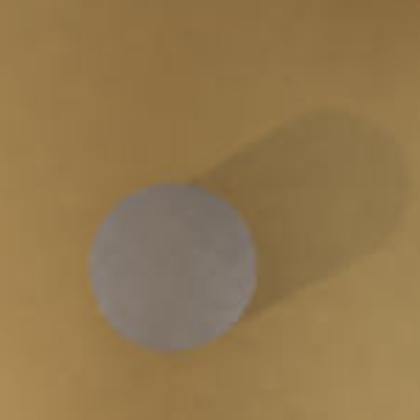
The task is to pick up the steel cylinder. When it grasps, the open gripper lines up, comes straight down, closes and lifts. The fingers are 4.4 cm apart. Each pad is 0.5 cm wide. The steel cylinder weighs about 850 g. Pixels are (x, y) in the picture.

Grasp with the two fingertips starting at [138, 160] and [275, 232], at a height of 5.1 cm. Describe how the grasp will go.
It slips out as the fingers close.
